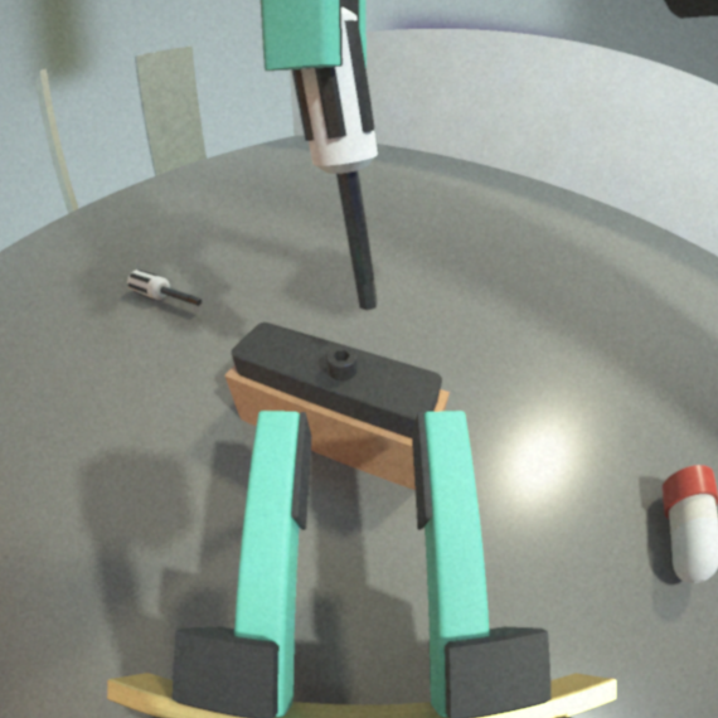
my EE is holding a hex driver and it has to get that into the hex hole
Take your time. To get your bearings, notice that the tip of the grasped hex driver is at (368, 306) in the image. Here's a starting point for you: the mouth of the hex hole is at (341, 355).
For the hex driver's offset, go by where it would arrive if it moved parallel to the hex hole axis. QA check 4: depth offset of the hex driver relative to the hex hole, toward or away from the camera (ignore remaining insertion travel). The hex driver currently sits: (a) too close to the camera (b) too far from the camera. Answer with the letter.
a
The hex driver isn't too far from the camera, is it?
No, it isn't.
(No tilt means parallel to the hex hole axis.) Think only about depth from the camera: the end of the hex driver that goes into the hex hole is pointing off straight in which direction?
Toward the camera
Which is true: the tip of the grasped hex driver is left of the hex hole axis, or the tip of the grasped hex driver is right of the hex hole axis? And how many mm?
right, 10.0 mm
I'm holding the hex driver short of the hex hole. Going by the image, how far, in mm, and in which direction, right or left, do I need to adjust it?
10.0 mm, left
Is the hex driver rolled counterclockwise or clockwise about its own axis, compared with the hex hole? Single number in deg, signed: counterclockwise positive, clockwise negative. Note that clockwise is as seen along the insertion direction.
+14
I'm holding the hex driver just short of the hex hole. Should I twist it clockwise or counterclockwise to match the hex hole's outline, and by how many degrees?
Clockwise, 14 degrees.
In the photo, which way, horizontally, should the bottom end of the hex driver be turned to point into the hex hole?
Left
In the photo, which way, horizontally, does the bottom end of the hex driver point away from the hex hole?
Right
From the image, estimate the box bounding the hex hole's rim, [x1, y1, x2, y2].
[333, 350, 349, 361]
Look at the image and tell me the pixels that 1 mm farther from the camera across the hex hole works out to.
1.8
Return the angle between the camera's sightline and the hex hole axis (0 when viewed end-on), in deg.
48°
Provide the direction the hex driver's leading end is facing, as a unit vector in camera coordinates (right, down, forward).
[0.14, 0.76, 0.64]
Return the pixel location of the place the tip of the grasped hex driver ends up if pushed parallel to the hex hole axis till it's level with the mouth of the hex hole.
(368, 360)
